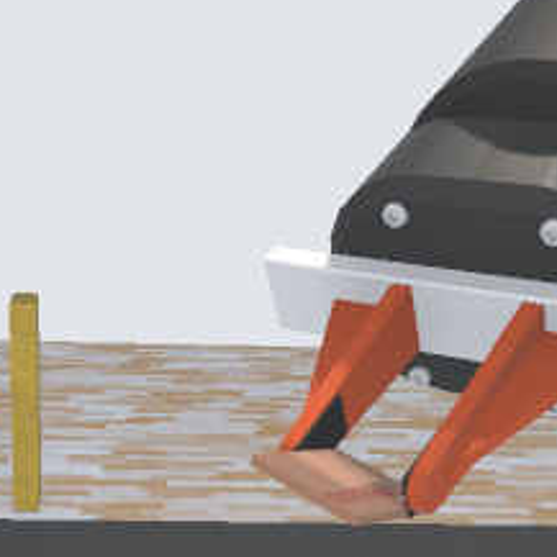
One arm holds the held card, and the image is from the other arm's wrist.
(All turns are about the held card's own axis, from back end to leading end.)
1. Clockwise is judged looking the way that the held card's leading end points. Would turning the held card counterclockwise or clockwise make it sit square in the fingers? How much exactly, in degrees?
15° clockwise
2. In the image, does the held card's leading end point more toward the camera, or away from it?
Toward
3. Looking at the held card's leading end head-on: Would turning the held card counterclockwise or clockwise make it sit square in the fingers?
Counterclockwise
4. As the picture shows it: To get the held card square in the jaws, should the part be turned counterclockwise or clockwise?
Counterclockwise
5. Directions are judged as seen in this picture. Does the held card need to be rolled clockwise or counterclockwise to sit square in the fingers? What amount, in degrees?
15° counterclockwise
